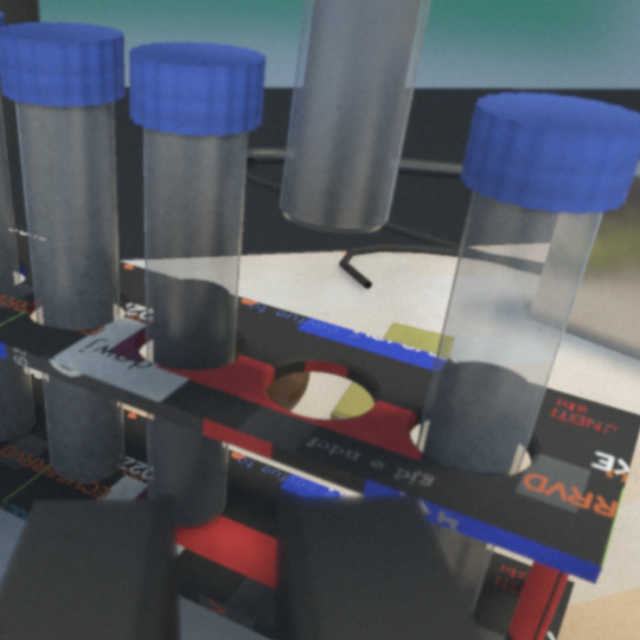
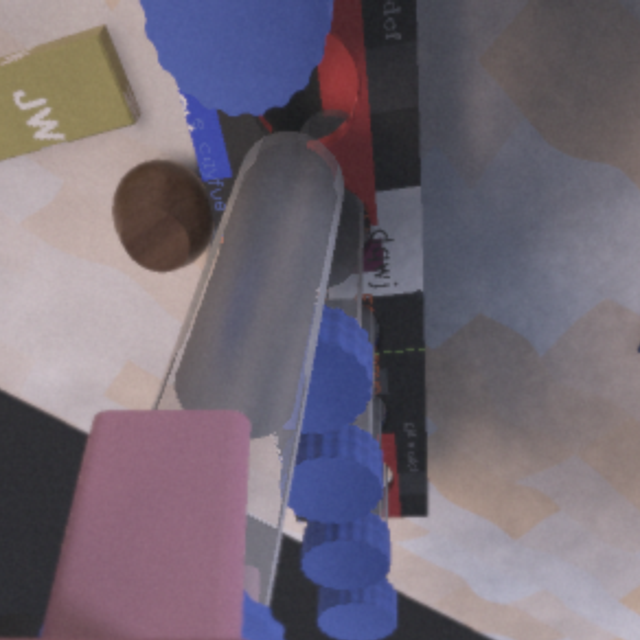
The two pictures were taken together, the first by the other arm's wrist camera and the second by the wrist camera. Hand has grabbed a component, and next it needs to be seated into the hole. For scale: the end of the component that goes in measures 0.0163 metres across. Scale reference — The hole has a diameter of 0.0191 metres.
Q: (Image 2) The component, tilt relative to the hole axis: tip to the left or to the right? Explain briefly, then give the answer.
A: Tip at [292, 184]
30 mm back along its center line: [260, 300]
If it were straight, that would be at [274, 301]
The difference has a component of 14.3 px to the left
At about 7.77 px/mm, that's 14.3 / 7.77 = 1.8 mm
Its back end leans asin(1.8 / 30) = 3° that way, so its tip points to the right
Final answer: Right
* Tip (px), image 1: [332, 217]
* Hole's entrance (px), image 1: [320, 385]
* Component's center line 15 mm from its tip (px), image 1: [349, 112]
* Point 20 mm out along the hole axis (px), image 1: [335, 275]
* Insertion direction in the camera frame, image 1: [-0.05, 0.82, 0.57]
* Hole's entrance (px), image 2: [304, 92]
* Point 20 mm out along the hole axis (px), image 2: [296, 144]
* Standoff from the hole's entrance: 28.8 mm
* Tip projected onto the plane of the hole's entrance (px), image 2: [304, 103]
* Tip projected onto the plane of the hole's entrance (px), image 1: [311, 381]
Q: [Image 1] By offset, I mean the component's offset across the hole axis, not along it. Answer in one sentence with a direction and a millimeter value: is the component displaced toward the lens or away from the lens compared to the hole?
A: It is displaced 1.0 mm away from the lens.
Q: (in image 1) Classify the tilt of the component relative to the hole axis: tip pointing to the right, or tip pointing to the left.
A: Left
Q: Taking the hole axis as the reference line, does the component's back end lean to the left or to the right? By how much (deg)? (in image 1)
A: 2° right
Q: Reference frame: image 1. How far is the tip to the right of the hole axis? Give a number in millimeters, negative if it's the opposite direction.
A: -1.6
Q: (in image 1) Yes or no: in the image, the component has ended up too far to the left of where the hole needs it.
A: Yes
